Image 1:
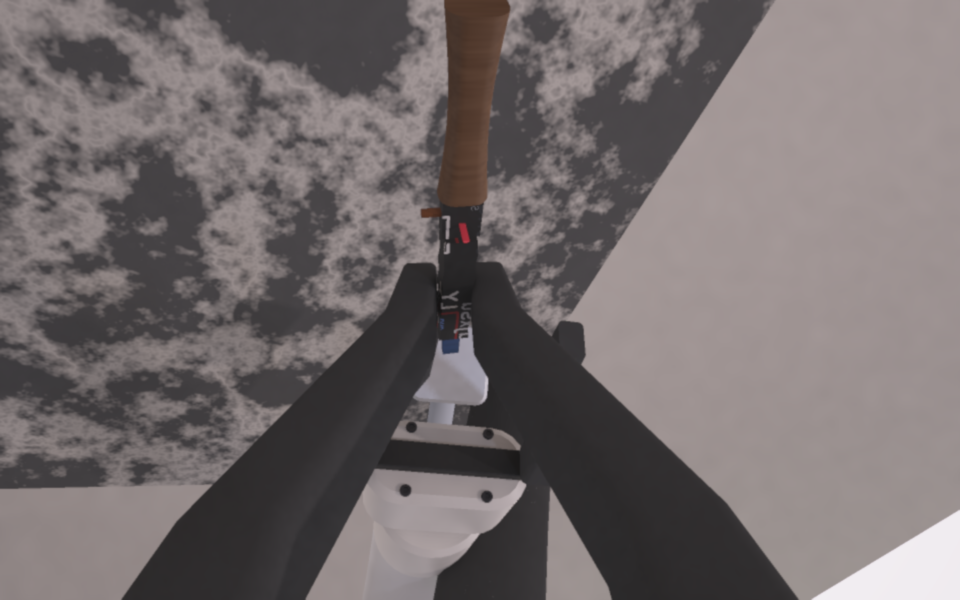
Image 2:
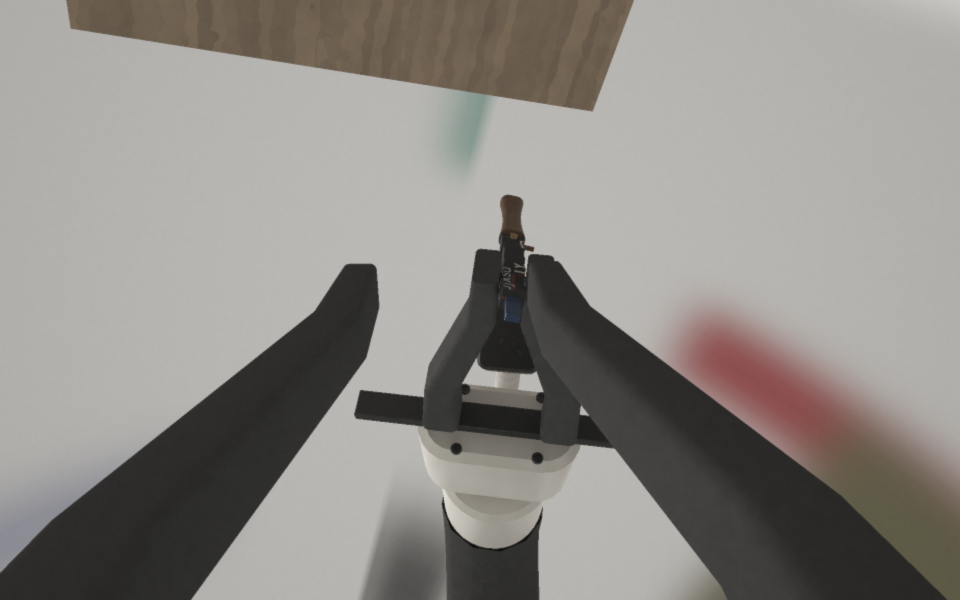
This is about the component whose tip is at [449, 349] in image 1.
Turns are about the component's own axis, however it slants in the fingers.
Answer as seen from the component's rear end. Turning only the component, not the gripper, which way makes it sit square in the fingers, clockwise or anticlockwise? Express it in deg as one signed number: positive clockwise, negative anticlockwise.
8.5

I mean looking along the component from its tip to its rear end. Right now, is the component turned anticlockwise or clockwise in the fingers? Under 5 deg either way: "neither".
Clockwise

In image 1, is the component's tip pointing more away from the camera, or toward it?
Away
